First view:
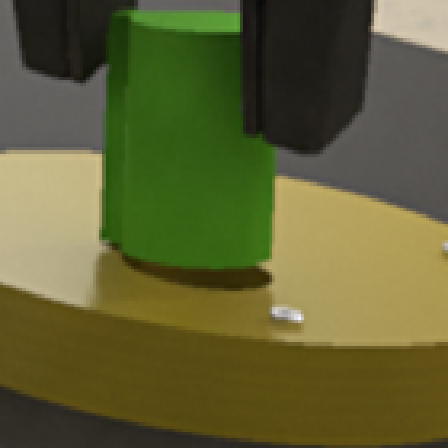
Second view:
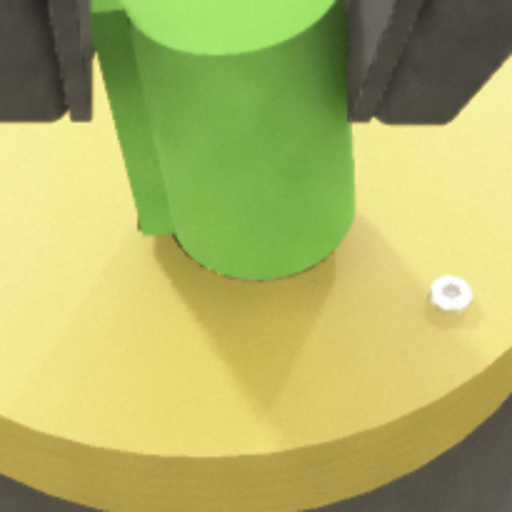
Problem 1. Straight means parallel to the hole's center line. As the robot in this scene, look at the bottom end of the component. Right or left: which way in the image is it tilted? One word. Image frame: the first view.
right
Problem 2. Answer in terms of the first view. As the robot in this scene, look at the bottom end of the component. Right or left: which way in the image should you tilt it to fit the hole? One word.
left
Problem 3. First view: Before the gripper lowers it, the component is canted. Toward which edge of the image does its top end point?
Left
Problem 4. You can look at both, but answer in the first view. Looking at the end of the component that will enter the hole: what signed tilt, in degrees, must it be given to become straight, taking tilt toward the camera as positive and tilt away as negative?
-3°
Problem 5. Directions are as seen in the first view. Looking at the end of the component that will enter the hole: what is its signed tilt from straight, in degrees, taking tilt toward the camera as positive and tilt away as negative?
3°
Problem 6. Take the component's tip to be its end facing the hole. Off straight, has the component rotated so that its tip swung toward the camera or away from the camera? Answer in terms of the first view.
Toward the camera
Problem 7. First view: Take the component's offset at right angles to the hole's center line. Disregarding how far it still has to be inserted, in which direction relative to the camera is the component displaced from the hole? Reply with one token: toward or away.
toward
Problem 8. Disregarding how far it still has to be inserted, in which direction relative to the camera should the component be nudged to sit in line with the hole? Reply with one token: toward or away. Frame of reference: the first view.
away
